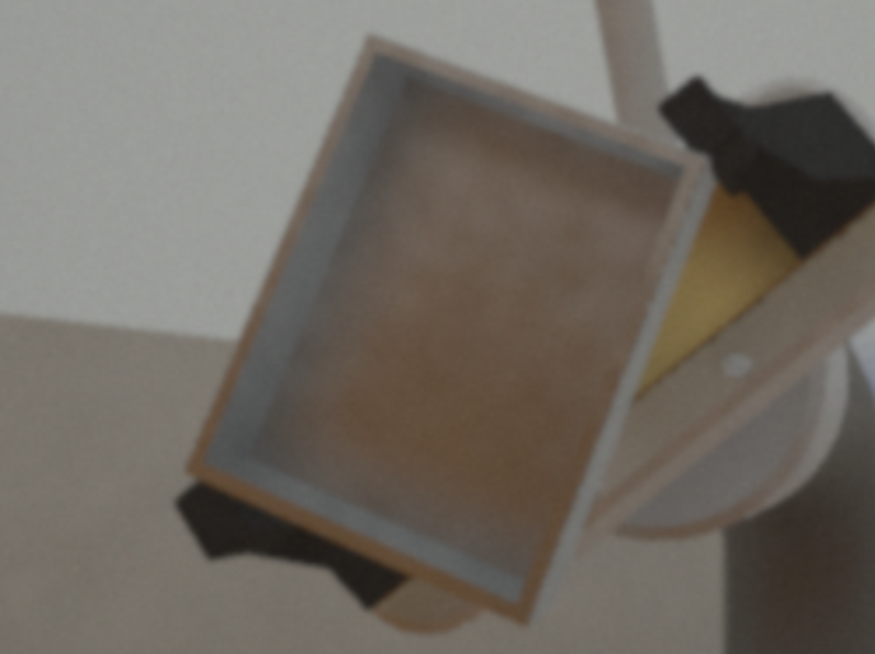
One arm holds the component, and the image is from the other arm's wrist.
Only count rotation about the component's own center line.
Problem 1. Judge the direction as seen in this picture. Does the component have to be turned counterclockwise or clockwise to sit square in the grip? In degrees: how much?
30.4° clockwise

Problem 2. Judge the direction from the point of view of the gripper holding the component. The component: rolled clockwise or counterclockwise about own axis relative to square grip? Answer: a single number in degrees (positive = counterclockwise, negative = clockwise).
-30.4

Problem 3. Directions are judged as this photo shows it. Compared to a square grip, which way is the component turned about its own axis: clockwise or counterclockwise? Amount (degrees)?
30.4° counterclockwise
